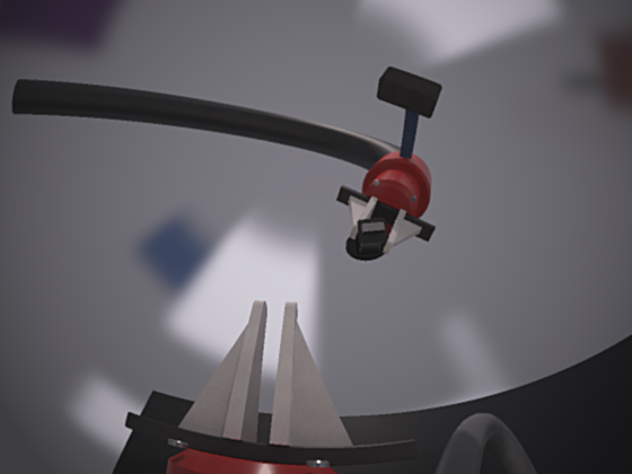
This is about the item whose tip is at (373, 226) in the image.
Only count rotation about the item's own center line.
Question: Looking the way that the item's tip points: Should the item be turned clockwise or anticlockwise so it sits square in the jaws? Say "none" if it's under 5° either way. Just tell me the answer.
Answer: Anticlockwise

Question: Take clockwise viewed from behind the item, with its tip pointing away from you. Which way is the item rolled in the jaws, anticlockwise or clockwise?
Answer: Clockwise
